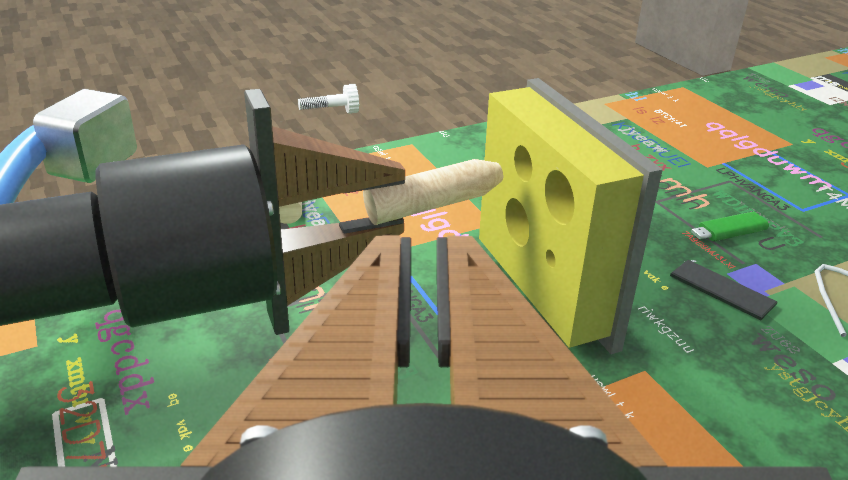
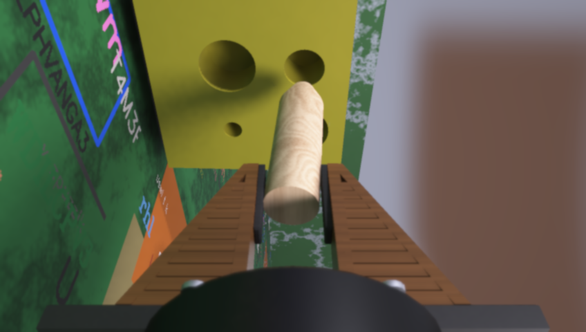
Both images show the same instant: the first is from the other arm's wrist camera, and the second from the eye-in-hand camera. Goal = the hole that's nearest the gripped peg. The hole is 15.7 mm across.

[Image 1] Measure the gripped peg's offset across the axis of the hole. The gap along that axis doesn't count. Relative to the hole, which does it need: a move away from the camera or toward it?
away
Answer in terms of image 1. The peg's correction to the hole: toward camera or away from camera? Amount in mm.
Away from camera, 1.7 mm.
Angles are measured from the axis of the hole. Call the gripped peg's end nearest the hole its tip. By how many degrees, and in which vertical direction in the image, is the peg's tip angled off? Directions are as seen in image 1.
3° up
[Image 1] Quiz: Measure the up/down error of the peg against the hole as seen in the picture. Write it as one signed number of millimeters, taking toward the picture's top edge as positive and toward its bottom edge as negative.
-1.6 mm
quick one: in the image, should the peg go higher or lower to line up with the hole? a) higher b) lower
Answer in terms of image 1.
a
